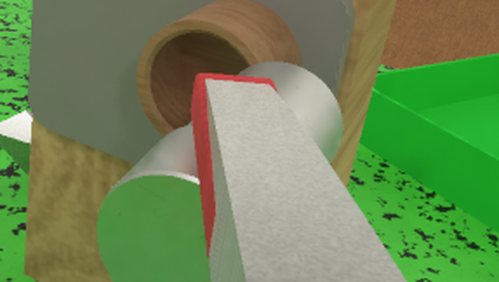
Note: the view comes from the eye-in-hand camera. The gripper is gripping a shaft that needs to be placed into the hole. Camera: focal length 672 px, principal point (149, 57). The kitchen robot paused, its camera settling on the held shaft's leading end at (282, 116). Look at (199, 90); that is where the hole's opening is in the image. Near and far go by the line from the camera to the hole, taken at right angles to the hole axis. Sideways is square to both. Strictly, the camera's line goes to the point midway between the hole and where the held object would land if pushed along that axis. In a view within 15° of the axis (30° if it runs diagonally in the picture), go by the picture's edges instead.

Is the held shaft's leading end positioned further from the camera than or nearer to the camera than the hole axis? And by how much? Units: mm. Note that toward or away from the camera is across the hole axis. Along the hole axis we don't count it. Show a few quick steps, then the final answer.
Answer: Tip at (282, 116), hole at (199, 90)
Gap along the axis ≈ 0.9 mm
Pushed straight in, it lands at (284, 114)
Its miss has a component of 47.1 px nearer to the camera
Scale that way ≈ 3.73 px/mm
Offset = 47.1 / 3.73 = 12.6 mm
Final answer: Nearer, 12.6 mm
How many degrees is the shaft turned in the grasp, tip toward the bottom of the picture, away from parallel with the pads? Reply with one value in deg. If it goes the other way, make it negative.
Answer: 0
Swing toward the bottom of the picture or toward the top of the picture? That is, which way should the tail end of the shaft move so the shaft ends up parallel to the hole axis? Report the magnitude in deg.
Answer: Up, 4°
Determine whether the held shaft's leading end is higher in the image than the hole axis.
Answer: No
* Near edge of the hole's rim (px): (237, 54)
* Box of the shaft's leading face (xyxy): [233, 67, 335, 163]
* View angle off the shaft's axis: 30°
